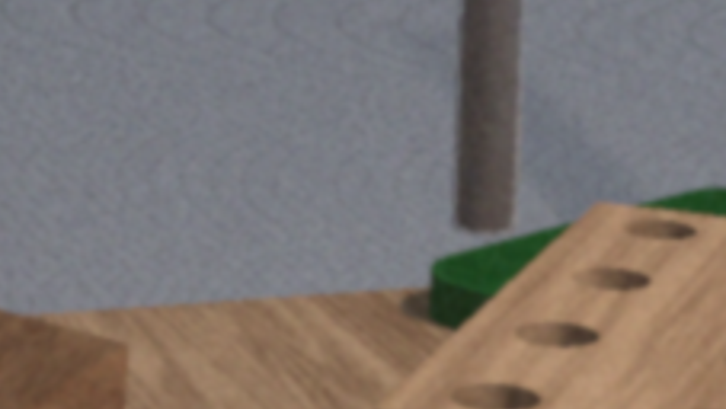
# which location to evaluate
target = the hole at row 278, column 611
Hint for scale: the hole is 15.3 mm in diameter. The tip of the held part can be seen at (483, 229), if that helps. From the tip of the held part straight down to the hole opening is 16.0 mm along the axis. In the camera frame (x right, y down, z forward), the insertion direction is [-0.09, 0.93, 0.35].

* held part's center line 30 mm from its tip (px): (489, 64)
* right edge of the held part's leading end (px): (513, 230)
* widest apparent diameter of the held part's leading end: 59 px
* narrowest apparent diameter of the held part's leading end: 16 px
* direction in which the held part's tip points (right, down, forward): [-0.09, 0.93, 0.35]
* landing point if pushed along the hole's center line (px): (480, 314)
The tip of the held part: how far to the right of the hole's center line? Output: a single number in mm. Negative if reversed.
-23.7
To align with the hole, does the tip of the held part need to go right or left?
right
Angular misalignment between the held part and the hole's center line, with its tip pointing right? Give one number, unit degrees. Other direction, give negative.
0
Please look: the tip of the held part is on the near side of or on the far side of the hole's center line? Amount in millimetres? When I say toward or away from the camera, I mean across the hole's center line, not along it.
near side, 27.5 mm
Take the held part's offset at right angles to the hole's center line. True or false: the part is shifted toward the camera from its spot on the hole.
True
